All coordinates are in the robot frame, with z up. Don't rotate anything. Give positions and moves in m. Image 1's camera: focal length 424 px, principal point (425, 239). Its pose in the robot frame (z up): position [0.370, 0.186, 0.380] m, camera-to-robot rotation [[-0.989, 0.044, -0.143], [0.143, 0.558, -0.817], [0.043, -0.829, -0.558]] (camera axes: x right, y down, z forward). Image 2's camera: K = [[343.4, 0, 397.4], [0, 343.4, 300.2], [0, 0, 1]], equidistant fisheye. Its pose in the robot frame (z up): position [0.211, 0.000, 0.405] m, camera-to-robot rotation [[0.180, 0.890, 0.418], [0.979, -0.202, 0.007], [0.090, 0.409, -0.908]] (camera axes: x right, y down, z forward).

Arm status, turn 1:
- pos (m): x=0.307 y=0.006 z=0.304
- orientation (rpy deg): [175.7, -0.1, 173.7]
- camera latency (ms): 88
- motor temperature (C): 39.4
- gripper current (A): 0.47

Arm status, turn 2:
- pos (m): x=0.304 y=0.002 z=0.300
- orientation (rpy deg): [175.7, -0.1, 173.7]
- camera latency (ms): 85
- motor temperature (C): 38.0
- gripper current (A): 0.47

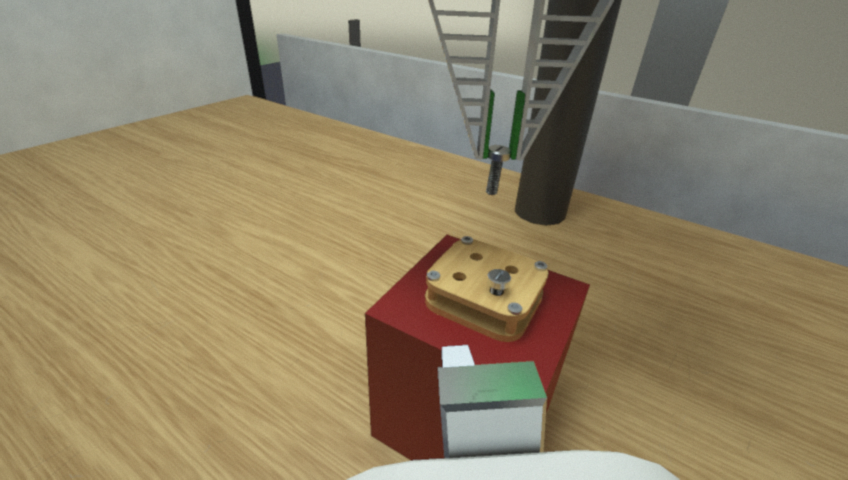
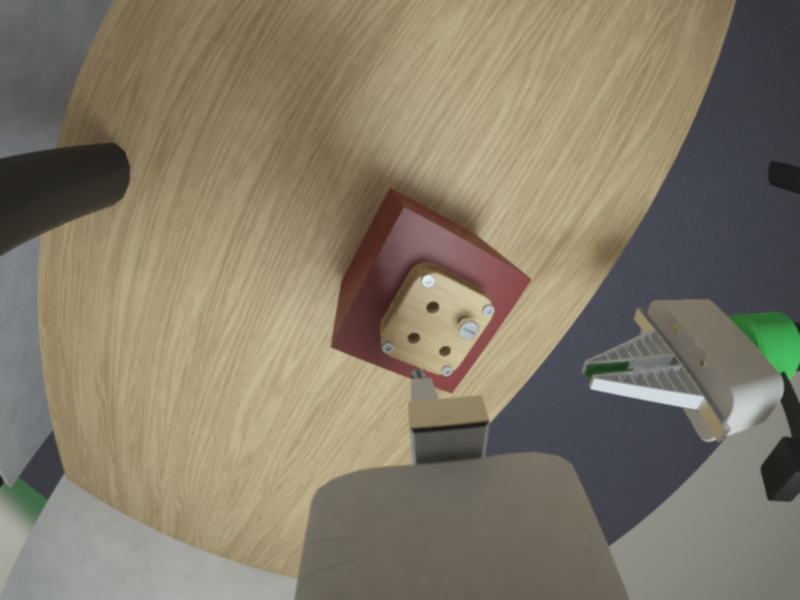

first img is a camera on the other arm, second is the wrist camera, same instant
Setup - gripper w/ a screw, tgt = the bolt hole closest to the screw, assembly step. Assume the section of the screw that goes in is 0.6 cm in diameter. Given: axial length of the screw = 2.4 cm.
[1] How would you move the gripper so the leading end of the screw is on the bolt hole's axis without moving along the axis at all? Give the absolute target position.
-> x=0.308 y=0.005 z=0.300

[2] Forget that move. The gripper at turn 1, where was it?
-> x=0.307 y=0.006 z=0.304
